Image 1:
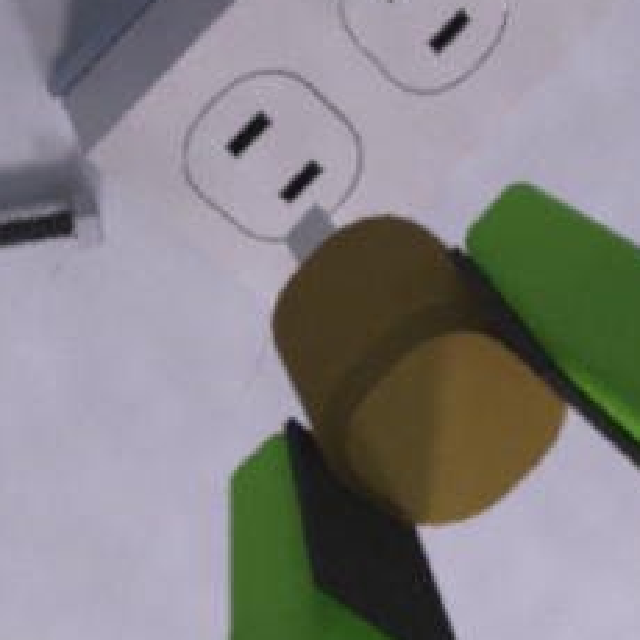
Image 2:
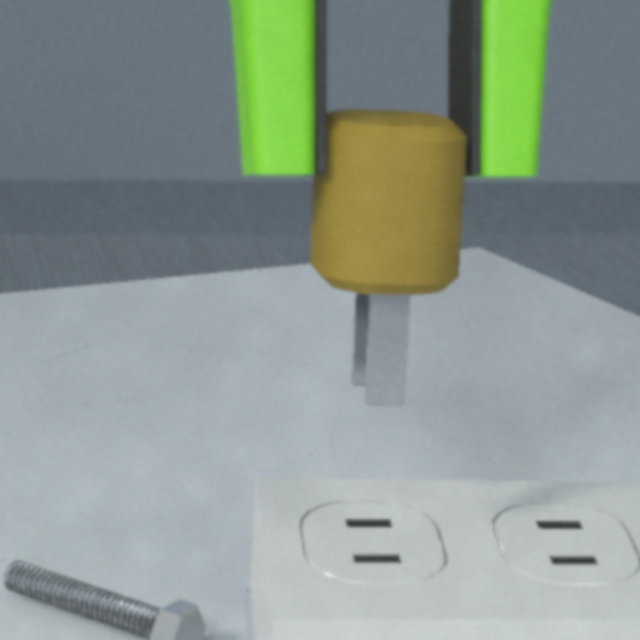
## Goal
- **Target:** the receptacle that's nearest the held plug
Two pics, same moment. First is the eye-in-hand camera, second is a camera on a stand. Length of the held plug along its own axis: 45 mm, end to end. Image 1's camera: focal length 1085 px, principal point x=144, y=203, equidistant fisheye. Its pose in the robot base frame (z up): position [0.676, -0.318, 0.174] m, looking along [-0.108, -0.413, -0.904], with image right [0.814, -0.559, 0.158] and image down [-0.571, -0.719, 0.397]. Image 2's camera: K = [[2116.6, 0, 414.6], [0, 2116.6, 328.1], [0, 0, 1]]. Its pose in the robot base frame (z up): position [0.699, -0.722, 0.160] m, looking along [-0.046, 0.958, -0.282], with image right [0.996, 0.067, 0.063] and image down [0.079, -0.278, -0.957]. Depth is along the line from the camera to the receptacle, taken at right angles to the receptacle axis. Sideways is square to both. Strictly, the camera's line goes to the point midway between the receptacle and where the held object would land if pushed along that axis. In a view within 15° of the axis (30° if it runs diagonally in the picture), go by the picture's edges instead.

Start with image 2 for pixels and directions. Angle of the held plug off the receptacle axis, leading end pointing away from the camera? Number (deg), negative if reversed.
-10
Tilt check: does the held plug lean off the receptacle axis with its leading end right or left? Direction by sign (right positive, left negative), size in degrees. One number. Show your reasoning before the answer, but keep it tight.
Leading end at x=377, y=394
30 mm back along its center line: x=386, y=213
If it were straight, that would be at x=390, y=221
The difference has a component of 4.9 px left
At about 6.3 px/mm, that's 4.9 / 6.3 = 0.8 mm
Its rear end leans asin(0.8 / 30) = 2° that way, so its leading end points right
Answer: 2
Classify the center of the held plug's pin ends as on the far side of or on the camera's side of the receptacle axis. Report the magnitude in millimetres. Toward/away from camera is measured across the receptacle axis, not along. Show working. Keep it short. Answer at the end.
Image 2: leading end at x=377, y=394, receptacle at x=372, y=540
Image 1: leading end at x=336, y=249, receptacle at x=275, y=158
Let g be the gap along the axis, d the offset away from image 2's camera, and s the offset to the right in image 2
s ≈ -1.1 mm
In image 2 it looks 23.6 mm out along the axis: 0.89 g + 0.46 d = 23.6
In image 1 it looks 14.5 mm out along the axis: 0.53 g - 0.85 d = 14.5
Solving: g = 26.7 mm, d = -0.4 mm
Answer: camera's side, 0.4 mm
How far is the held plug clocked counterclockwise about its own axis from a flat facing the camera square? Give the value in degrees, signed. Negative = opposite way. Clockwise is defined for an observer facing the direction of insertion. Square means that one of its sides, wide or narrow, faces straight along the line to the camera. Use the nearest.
11
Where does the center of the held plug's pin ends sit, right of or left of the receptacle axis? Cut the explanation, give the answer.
left
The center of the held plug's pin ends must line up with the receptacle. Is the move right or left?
right
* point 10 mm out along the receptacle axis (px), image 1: x=298, y=187
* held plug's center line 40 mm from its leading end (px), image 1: x=438, y=404
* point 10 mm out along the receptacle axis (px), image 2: x=376, y=487
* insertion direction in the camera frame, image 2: [-0.08, 0.92, 0.37]
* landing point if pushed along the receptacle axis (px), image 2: x=366, y=540
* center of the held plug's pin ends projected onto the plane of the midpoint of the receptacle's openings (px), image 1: x=270, y=164
